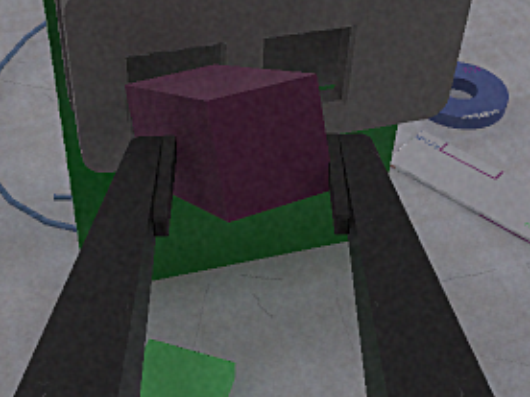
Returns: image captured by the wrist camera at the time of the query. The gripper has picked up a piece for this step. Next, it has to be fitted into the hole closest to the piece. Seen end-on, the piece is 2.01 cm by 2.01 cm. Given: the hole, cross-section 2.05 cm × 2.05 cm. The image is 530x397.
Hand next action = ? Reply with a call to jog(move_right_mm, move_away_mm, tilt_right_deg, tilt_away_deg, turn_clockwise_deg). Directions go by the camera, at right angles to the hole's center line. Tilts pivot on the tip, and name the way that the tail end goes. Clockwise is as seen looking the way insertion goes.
jog(1.5, 2.0, -18, 27, 1)
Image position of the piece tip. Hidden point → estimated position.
(179, 121)
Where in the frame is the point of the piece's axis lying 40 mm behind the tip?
(266, 145)
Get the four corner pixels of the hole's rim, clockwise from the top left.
(126, 59), (221, 46), (220, 121), (132, 135)
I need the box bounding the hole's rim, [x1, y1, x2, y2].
[126, 46, 221, 135]
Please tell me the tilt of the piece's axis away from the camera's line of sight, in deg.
21.7°
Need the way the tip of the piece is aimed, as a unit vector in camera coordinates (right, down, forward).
[-0.44, -0.13, 0.89]
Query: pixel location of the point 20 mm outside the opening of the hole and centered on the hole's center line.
(198, 149)
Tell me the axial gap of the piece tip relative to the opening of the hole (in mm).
12 mm
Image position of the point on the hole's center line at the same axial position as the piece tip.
(189, 125)
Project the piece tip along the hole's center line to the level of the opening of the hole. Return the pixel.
(167, 88)
